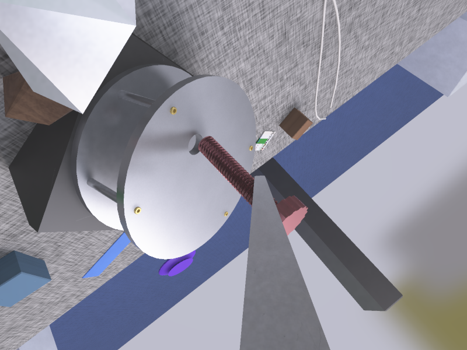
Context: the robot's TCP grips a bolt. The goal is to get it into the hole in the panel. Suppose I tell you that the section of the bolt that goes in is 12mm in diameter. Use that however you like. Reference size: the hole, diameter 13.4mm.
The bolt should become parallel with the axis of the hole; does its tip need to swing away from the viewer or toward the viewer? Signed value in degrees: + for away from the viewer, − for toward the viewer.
-1
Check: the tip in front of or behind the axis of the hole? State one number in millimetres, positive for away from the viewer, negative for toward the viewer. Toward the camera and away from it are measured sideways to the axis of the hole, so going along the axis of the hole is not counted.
3.5
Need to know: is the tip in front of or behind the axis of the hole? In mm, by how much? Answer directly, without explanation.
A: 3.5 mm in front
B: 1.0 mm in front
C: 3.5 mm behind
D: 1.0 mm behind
C
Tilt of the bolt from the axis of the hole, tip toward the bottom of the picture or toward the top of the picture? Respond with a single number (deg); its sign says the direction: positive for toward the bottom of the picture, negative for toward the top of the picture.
-21
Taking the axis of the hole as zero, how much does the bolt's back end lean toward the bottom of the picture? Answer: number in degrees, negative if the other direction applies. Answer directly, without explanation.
21
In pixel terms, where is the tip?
(205, 143)
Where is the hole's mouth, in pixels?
(195, 144)
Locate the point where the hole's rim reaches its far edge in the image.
(202, 146)
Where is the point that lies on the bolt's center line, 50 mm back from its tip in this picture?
(258, 198)
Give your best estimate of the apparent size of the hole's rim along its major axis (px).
22 px
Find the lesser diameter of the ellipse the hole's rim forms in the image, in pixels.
14 px
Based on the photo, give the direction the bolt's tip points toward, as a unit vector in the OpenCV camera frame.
[-0.61, -0.64, 0.46]
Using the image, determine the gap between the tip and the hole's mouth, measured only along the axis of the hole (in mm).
3.9 mm
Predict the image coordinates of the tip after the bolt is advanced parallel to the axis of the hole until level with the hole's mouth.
(200, 141)
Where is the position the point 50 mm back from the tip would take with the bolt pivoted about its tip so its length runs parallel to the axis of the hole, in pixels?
(276, 169)
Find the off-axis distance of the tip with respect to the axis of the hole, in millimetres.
4.4 mm
